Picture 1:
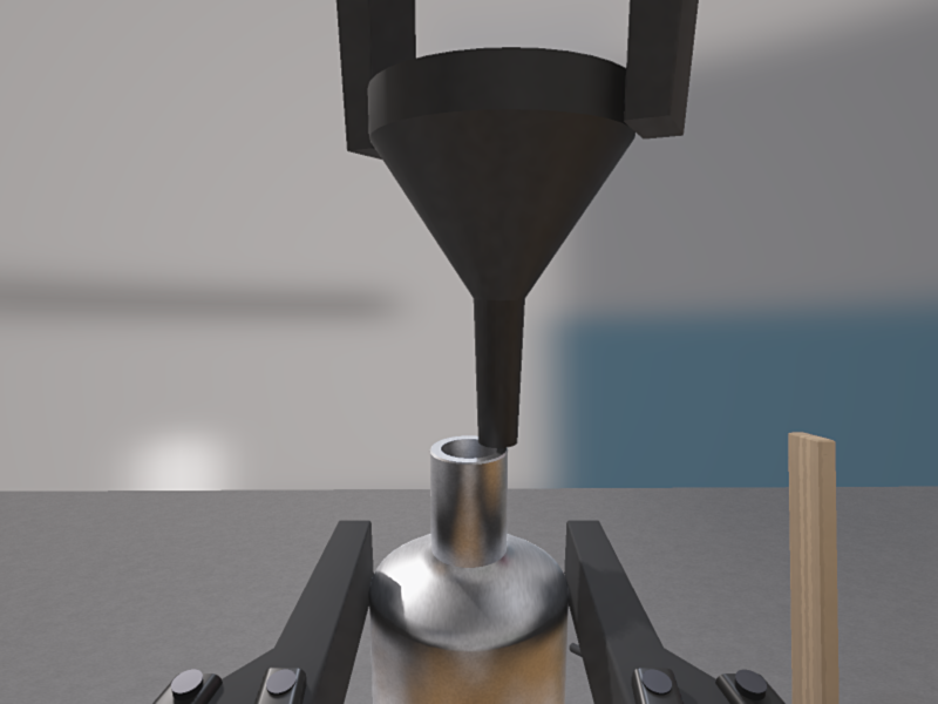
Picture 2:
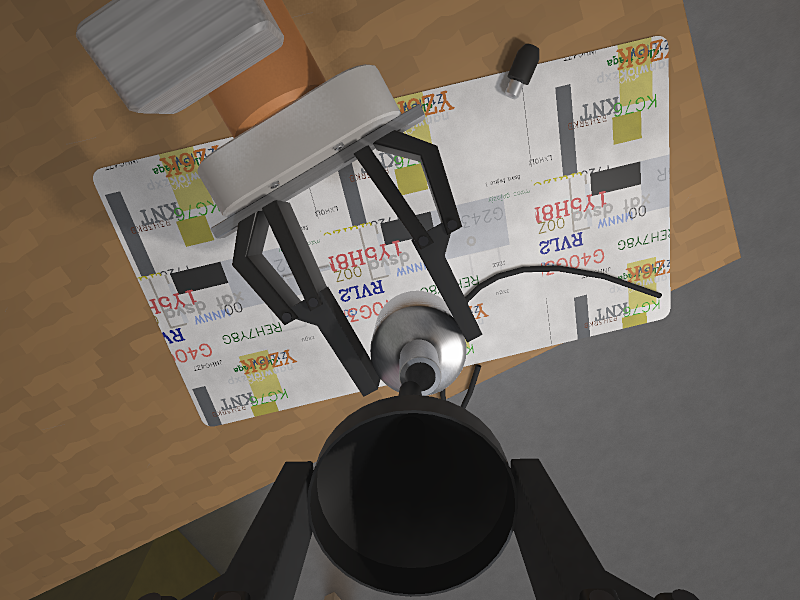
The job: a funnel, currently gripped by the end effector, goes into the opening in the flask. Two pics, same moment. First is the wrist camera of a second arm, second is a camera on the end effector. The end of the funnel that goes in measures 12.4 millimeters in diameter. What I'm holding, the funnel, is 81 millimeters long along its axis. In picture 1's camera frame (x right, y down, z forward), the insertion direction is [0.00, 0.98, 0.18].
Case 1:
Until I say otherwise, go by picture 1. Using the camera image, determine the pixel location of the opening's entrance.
(469, 448)
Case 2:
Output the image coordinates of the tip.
(497, 441)
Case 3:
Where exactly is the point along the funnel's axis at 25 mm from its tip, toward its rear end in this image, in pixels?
(498, 342)
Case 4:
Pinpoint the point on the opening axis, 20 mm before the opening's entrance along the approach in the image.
(469, 367)
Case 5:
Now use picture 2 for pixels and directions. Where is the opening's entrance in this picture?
(420, 376)
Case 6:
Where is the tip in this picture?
(410, 391)
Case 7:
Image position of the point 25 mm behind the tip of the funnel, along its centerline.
(410, 416)
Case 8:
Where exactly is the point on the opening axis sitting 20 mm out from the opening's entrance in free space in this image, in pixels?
(421, 395)
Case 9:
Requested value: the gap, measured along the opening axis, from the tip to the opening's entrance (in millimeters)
0.4
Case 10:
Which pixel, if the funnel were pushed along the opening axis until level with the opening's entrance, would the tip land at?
(410, 391)
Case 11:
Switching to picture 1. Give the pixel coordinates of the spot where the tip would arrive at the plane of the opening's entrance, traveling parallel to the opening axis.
(497, 442)
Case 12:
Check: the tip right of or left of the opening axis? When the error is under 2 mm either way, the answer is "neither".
Right
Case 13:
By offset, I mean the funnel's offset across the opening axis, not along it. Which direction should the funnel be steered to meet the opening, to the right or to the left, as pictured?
It should be steered to the left.
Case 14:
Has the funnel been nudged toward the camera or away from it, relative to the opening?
Away from it
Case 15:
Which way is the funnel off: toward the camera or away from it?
Away from the camera, 4.0 mm.
